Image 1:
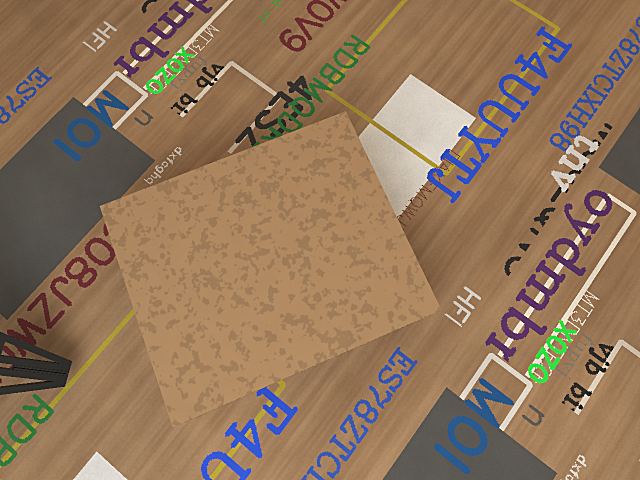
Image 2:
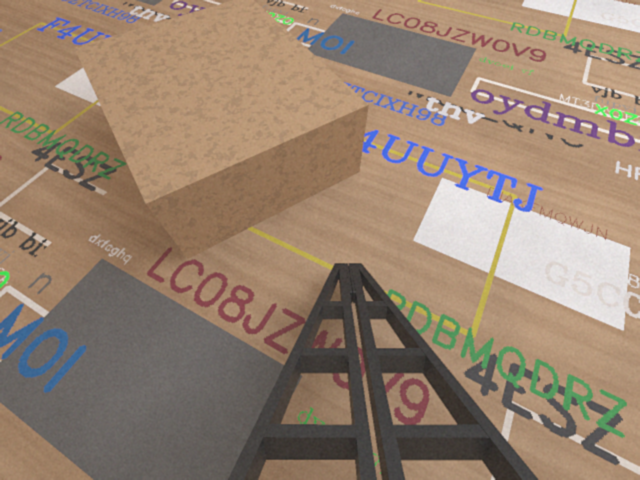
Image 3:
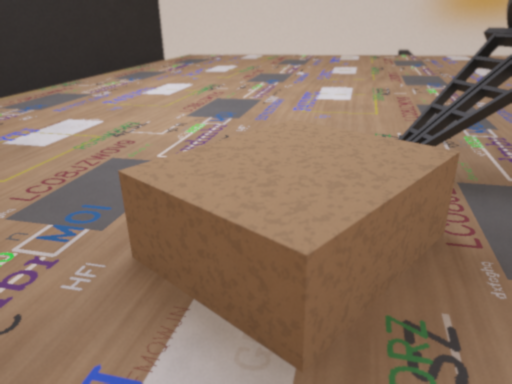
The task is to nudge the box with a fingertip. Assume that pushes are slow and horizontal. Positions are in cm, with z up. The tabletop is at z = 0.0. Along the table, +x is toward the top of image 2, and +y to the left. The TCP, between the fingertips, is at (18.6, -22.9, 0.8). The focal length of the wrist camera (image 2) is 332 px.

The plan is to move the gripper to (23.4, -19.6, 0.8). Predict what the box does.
It slides along with almost no turn.
